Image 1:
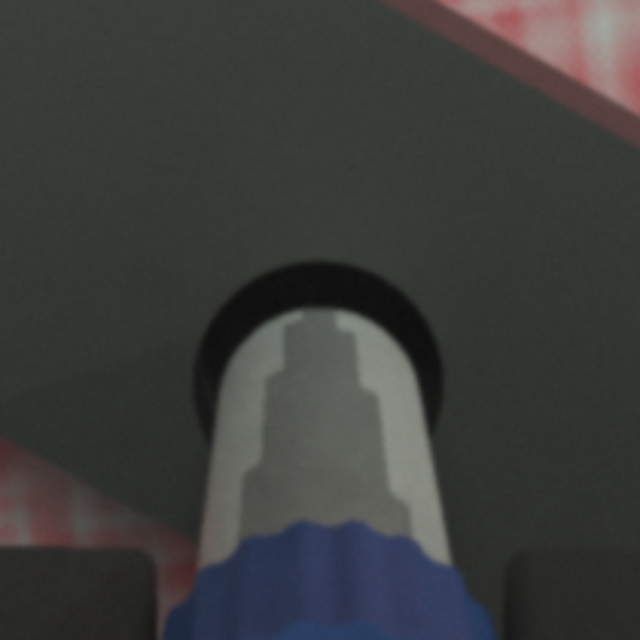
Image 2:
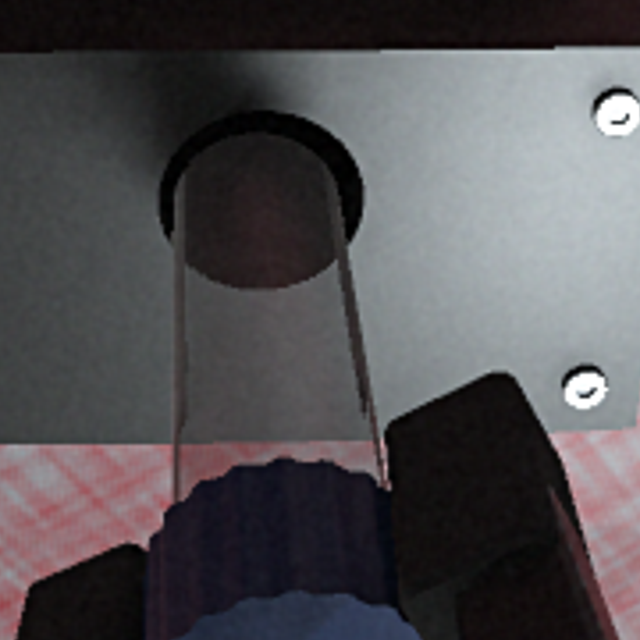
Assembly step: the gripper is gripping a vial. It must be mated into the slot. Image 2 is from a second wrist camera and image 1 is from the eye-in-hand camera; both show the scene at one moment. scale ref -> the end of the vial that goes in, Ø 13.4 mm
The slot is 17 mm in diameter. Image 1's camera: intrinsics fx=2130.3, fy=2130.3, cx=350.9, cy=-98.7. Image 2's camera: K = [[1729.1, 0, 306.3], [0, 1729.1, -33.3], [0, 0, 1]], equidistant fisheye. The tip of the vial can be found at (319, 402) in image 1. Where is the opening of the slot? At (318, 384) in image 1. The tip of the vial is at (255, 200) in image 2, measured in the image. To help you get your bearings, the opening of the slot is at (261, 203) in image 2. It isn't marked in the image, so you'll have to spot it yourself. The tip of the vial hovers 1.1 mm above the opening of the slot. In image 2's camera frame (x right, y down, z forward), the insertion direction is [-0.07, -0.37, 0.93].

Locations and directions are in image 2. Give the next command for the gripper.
It's lined up and straight, so slide it straight in.
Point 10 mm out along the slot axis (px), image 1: (319, 431)
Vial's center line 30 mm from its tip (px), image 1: (324, 574)
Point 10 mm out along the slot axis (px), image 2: (267, 266)
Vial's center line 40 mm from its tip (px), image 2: (282, 517)
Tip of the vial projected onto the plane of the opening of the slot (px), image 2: (255, 194)
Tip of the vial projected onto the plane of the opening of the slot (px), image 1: (319, 398)
